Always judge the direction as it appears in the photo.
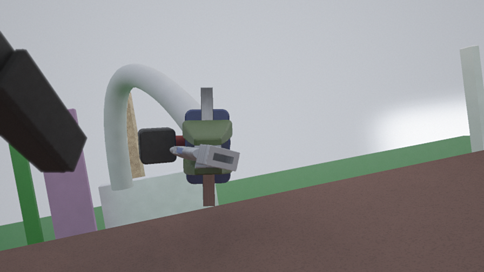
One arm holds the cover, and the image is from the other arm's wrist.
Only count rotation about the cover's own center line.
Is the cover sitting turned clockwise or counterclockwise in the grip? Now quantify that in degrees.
clockwise, 16°

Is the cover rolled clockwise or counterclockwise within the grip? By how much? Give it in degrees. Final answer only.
clockwise, 16°
